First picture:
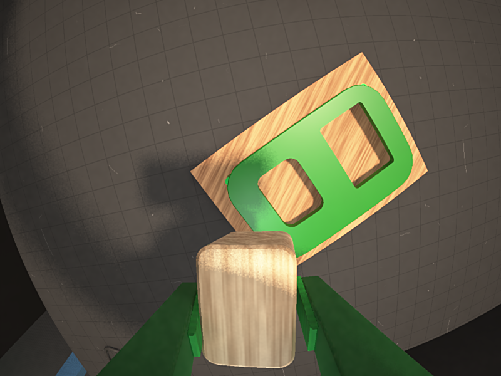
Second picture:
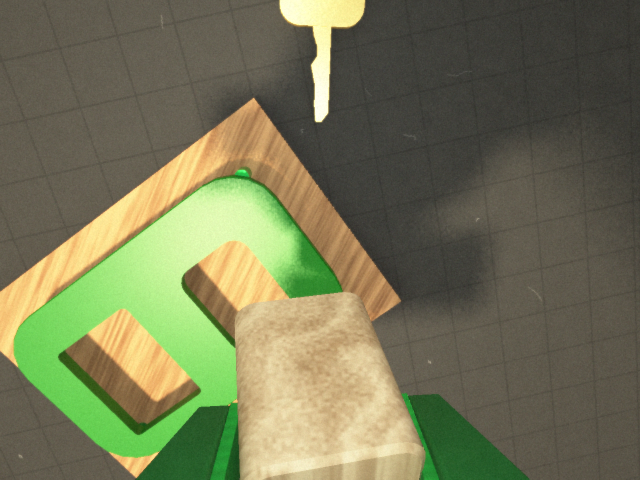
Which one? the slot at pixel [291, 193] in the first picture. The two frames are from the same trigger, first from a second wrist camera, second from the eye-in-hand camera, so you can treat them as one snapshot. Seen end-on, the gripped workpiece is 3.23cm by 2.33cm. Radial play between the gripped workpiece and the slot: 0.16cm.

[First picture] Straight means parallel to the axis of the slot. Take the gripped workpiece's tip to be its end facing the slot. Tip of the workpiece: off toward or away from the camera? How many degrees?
Away, 17°
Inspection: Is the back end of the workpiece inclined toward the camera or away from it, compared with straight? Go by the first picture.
The back end is inclined 17° toward the camera.
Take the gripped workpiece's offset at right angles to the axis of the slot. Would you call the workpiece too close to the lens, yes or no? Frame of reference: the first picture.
No
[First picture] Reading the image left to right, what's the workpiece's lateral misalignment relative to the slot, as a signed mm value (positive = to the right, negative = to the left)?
-22.0 mm
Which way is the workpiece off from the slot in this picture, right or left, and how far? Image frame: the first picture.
Left, 22.0 mm
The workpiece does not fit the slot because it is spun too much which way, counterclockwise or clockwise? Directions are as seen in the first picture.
clockwise
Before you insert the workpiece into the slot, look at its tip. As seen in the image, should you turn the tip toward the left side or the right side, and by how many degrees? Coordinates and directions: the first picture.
The left side, 2 degrees
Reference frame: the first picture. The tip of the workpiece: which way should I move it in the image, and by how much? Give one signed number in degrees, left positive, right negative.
2°
